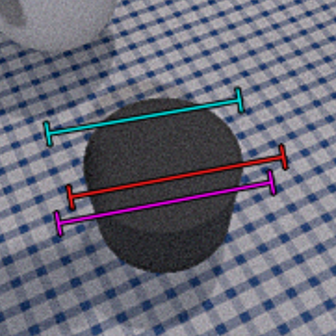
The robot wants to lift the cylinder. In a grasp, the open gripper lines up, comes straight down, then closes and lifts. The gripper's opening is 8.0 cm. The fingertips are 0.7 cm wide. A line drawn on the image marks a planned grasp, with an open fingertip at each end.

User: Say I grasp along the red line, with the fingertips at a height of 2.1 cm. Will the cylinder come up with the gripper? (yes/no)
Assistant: yes
